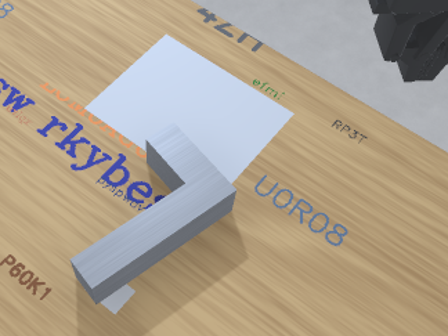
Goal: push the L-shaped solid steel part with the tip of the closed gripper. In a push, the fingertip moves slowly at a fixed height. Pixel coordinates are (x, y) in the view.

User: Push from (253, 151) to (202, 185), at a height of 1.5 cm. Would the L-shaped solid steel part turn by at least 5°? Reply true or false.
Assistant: false
